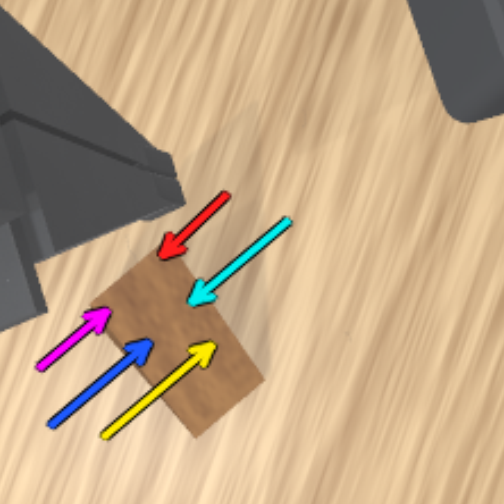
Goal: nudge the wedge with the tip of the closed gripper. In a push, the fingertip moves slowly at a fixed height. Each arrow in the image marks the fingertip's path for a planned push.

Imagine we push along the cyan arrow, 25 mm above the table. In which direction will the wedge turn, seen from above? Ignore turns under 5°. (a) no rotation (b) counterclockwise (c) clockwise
a
